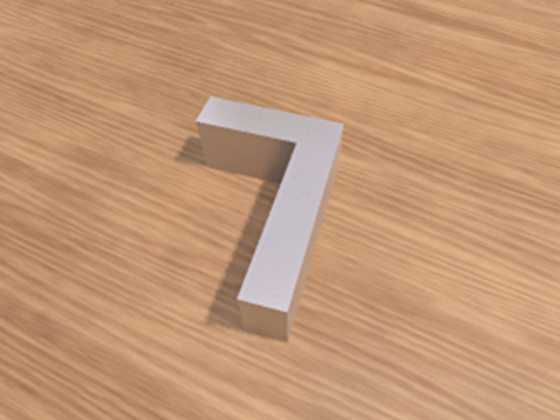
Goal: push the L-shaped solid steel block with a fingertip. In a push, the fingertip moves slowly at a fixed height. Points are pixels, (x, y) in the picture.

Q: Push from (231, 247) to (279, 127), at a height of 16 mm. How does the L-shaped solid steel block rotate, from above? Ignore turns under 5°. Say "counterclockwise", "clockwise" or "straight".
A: clockwise

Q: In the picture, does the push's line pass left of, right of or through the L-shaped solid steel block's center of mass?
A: Left of it

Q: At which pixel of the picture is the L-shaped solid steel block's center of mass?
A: (282, 191)

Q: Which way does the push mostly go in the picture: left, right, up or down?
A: up
